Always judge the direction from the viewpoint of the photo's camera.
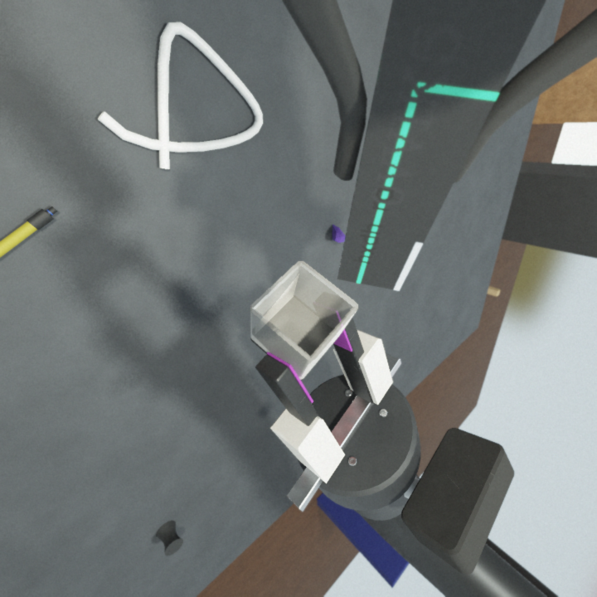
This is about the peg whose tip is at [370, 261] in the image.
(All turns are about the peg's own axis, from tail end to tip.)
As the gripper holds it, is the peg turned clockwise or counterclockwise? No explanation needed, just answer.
Clockwise
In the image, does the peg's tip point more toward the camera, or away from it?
Away
